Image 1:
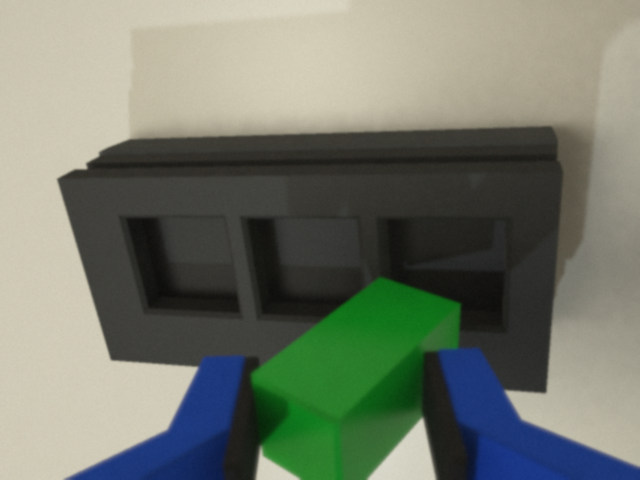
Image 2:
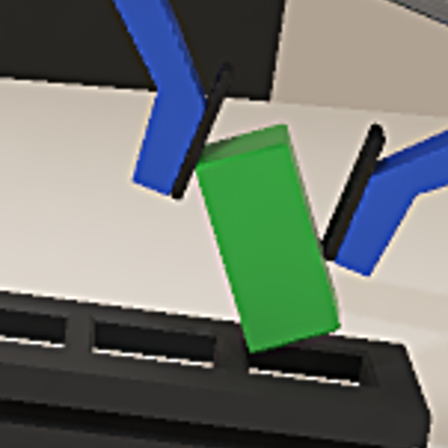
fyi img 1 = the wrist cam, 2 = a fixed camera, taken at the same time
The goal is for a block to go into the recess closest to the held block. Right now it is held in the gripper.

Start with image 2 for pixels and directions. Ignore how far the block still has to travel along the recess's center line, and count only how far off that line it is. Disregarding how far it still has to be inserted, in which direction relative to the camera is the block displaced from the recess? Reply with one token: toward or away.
toward
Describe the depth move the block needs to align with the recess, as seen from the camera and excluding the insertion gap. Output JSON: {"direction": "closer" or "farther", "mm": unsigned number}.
{"direction": "farther", "mm": 7.6}
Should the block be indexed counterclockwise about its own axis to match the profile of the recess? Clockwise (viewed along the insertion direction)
yes
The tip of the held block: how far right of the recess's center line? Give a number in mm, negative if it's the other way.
-3.3
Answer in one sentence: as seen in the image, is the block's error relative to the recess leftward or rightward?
Its error is leftward.
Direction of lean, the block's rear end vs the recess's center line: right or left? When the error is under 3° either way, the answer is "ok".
left
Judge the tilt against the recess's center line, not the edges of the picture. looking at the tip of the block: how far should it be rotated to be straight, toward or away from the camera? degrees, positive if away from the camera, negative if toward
-3°
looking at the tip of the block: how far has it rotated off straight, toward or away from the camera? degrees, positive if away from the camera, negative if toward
+3°
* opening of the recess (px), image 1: (443, 275)
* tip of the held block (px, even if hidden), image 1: (419, 326)
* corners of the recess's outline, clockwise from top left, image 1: (381, 221), (507, 222), (503, 329), (387, 323)
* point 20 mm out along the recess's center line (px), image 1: (435, 331)
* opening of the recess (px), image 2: (308, 360)
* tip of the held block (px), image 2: (295, 329)
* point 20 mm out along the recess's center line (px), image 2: (325, 259)
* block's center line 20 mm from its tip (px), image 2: (266, 230)
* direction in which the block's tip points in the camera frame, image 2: [0.25, 0.93, 0.27]
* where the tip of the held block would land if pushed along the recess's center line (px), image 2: (289, 368)
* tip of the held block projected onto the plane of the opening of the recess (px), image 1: (423, 306)
